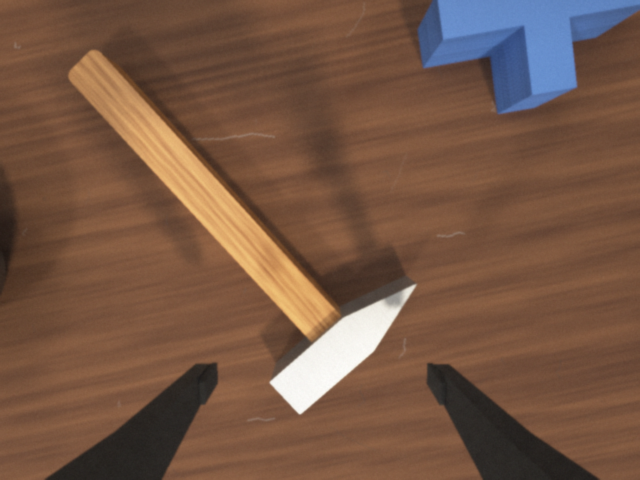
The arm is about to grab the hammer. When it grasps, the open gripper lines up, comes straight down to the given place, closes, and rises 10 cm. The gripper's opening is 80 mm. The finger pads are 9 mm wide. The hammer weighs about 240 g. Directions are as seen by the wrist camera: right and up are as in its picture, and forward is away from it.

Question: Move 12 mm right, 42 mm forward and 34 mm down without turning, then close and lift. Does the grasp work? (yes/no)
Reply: no

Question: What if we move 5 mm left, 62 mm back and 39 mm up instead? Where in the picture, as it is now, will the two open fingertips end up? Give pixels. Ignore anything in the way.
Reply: [110, 298] and [491, 298]

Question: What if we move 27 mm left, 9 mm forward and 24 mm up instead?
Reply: [158, 305] and [353, 305]

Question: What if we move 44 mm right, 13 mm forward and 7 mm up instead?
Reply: [330, 345] and [521, 346]

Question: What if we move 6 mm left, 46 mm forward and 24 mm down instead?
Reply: [232, 385] and [388, 385]
